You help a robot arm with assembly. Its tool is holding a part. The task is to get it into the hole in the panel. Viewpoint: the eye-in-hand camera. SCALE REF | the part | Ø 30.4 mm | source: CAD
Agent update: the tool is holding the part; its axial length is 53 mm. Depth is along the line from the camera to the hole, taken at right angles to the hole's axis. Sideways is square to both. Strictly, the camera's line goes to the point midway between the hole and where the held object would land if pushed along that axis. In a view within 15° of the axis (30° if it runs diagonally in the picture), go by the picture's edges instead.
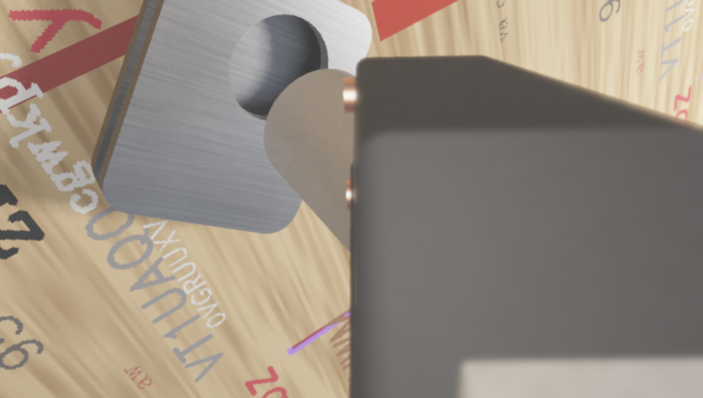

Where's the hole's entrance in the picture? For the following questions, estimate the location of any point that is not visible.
(280, 69)

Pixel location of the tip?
(316, 124)

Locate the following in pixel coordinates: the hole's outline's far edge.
(317, 97)

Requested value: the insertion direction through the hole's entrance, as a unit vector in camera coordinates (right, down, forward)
[-0.51, -0.45, 0.73]

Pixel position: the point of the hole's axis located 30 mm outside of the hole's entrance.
(330, 103)

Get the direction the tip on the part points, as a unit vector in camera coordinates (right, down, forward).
[-0.50, -0.50, 0.71]

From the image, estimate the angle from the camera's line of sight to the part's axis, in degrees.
38°

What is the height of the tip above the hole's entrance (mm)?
35.6 mm

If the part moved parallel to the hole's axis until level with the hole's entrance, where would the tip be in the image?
(259, 80)

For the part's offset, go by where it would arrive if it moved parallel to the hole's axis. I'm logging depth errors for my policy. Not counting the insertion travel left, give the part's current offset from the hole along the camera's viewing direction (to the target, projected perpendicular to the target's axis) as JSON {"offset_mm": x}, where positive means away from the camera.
{"offset_mm": -3.9}

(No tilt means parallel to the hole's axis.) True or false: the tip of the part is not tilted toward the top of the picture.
False

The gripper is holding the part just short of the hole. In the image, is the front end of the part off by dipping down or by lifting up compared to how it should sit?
up

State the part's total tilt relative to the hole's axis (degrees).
3°
